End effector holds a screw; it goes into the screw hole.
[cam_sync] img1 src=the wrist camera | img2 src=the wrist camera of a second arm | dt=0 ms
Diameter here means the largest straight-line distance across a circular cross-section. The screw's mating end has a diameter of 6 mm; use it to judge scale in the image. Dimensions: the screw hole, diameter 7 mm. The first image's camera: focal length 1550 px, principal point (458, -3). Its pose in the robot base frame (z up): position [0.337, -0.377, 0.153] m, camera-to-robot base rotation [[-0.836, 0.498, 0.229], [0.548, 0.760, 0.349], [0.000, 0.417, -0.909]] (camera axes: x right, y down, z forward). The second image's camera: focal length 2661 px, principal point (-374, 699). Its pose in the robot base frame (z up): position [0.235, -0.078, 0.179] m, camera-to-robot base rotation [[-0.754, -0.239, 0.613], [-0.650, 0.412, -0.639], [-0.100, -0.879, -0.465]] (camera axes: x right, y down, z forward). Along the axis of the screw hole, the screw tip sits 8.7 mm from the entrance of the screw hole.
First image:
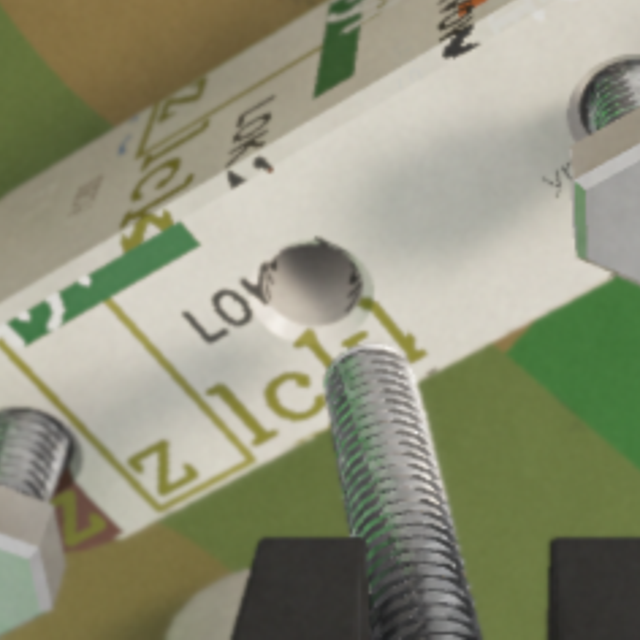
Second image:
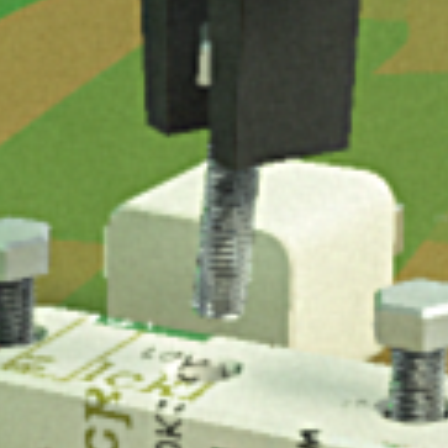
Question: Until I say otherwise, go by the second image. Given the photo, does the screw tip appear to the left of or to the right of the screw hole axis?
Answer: right
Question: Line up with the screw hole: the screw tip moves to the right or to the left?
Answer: left
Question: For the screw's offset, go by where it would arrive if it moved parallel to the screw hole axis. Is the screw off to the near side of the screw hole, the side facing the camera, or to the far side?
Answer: near
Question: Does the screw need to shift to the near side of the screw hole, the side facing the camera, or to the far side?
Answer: far
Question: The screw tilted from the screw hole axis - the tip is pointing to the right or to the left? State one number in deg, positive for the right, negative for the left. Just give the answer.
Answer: -5
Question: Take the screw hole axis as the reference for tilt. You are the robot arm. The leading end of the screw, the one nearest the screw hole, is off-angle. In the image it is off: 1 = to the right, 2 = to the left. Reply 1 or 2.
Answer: 2
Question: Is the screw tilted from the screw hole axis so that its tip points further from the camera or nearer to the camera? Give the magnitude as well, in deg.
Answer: further, 10°
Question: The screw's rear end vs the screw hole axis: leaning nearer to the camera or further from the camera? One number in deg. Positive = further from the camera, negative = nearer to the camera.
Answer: -10
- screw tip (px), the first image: (367, 377)
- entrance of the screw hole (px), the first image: (311, 292)
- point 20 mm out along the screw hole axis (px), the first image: (282, 496)
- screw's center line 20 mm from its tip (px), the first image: (419, 614)
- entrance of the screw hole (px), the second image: (203, 369)
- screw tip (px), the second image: (218, 308)
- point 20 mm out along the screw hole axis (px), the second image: (203, 199)
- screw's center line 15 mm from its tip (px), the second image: (231, 186)
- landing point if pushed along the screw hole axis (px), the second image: (218, 382)
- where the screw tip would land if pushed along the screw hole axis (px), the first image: (374, 297)
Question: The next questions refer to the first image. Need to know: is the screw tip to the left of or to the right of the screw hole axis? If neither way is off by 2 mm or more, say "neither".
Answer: right
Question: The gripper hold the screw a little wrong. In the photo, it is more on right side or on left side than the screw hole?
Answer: Right side
